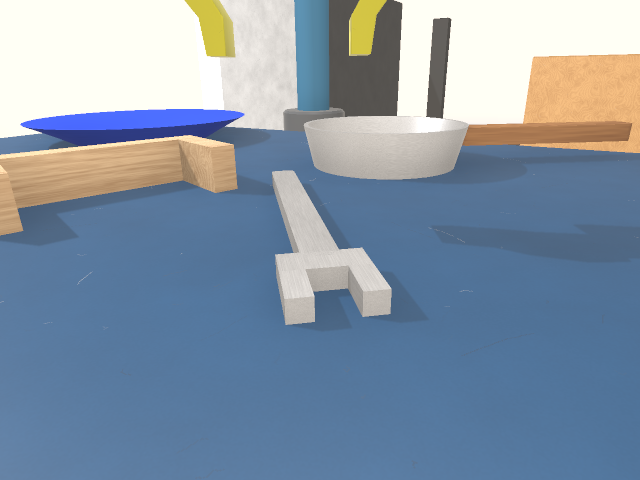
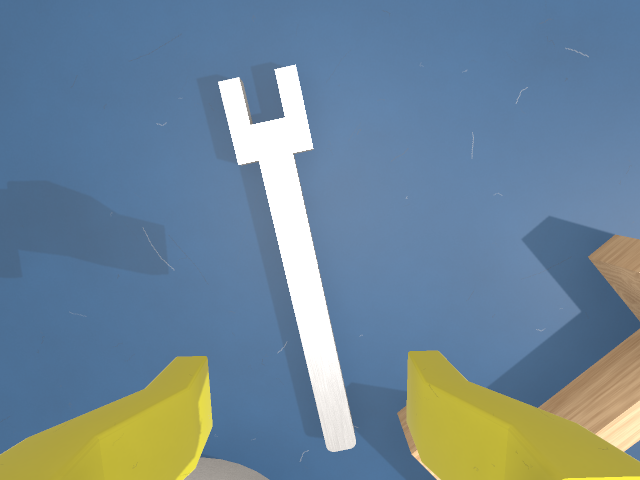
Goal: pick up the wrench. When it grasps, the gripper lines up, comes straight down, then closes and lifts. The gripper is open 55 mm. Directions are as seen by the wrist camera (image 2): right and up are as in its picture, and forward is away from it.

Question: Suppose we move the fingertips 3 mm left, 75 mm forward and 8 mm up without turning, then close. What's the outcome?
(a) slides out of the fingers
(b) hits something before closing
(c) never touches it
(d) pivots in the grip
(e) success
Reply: e

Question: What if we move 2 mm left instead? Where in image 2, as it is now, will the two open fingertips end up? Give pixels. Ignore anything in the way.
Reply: (202, 392) and (399, 387)

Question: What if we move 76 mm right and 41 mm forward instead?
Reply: (437, 349) and (577, 346)

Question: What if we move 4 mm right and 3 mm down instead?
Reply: (224, 401) and (420, 396)

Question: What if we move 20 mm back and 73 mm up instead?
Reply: (182, 105) and (425, 101)

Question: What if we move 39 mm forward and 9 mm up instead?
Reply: (239, 328) and (383, 324)

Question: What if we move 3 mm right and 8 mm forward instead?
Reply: (228, 382) and (412, 377)
